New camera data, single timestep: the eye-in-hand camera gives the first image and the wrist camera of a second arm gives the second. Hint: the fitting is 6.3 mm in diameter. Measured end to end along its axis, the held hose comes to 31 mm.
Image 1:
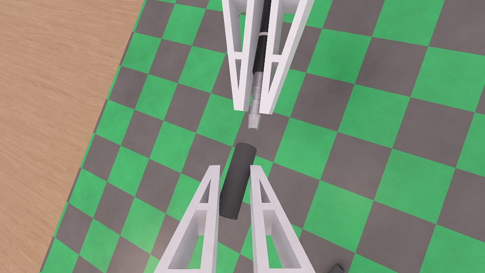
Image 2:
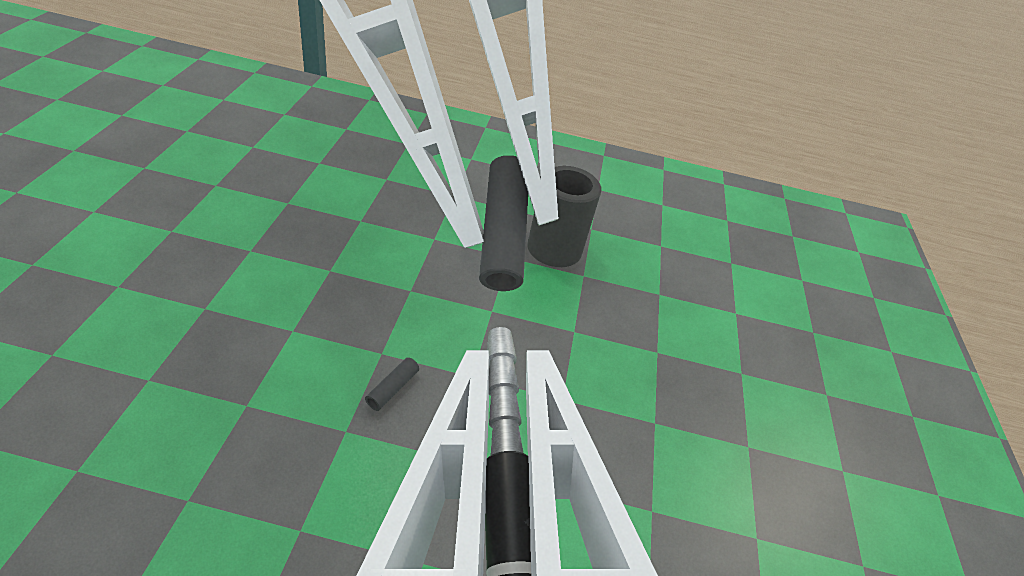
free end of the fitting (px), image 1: [253, 129]
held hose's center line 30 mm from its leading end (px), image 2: [509, 172]
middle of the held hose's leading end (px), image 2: [501, 281]
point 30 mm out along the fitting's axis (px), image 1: [244, 194]
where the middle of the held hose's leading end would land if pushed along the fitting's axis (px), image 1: [249, 125]

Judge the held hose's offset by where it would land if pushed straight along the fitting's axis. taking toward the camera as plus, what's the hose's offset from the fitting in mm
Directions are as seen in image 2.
+5.5 mm
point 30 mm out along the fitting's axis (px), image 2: [493, 231]

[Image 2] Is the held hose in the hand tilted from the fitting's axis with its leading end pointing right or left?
left

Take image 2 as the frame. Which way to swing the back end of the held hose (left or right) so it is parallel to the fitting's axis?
left
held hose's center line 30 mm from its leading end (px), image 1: [226, 213]

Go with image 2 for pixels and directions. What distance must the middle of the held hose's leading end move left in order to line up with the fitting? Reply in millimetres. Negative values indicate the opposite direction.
1.0

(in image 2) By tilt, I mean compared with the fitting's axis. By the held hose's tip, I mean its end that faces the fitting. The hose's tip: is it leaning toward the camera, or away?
away
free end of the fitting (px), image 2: [499, 333]
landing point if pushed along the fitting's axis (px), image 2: [503, 318]
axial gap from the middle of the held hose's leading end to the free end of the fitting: 9.8 mm
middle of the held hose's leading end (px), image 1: [246, 147]
